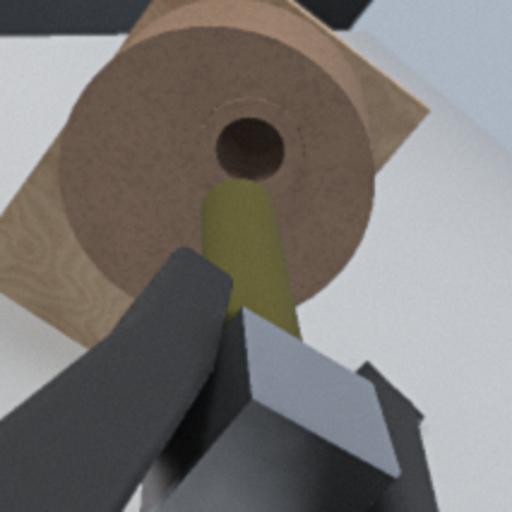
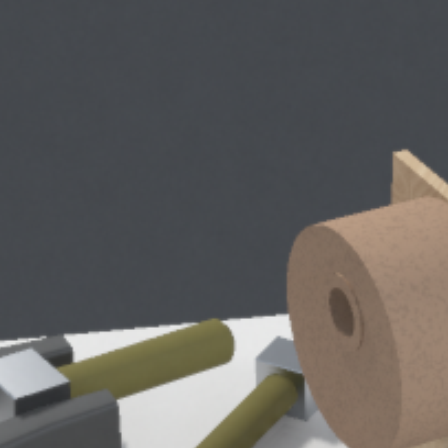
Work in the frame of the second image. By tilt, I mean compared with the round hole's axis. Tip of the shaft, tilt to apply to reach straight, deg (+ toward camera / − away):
9°
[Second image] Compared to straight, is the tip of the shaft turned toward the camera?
No
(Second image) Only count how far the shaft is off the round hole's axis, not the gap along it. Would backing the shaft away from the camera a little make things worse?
No
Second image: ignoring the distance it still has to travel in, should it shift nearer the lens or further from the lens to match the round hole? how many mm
further from the lens, 1.0 mm
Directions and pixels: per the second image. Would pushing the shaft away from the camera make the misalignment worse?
No
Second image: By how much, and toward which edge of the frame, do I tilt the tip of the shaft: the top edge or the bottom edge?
3° toward the bottom edge
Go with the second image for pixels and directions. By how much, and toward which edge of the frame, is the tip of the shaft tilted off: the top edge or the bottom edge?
3° toward the top edge
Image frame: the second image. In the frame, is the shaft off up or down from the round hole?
up
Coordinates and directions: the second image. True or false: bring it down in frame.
True
